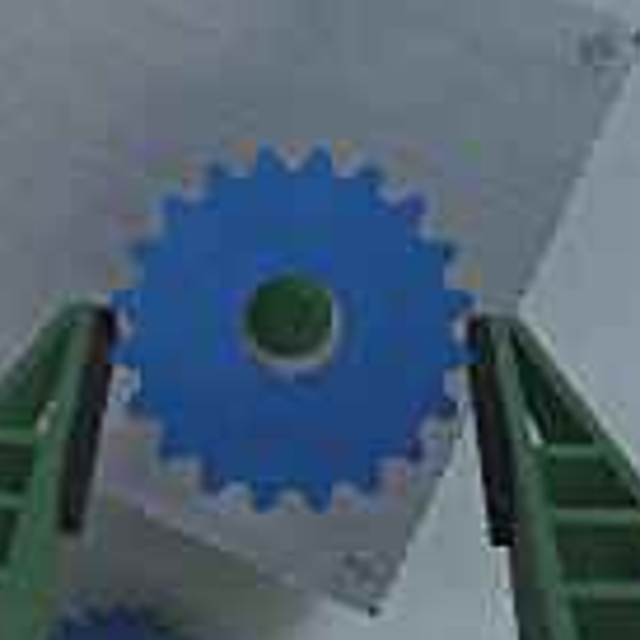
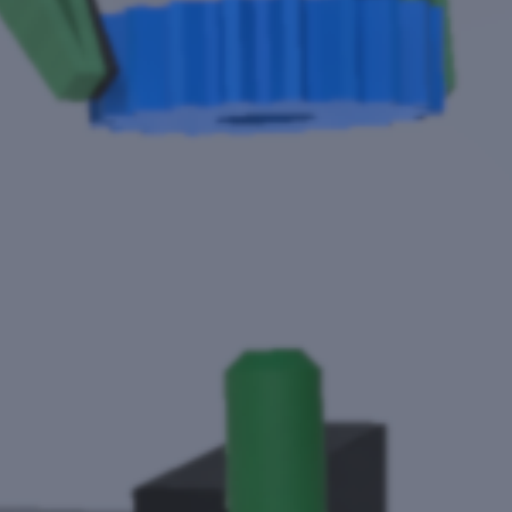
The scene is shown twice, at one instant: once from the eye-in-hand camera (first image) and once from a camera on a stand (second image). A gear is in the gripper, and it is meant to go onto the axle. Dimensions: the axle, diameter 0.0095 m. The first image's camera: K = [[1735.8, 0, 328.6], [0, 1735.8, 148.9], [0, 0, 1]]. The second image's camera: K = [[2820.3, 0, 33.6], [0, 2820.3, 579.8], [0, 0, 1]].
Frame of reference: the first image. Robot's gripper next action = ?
It's lined up and straight, so push it straight on.
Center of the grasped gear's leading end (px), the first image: (291, 324)
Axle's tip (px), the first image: (290, 316)
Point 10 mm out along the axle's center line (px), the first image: (291, 320)
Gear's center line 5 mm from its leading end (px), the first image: (292, 326)
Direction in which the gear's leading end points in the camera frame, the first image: [-0.02, 0.06, 1.00]
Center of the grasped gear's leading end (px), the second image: (265, 118)
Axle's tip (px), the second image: (272, 349)
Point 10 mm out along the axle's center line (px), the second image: (269, 244)
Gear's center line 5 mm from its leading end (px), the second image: (264, 66)
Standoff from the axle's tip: 22 mm
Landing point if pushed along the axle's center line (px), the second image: (272, 349)
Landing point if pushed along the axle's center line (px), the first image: (290, 315)
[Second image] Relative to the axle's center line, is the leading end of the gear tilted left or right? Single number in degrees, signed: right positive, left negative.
-0.4
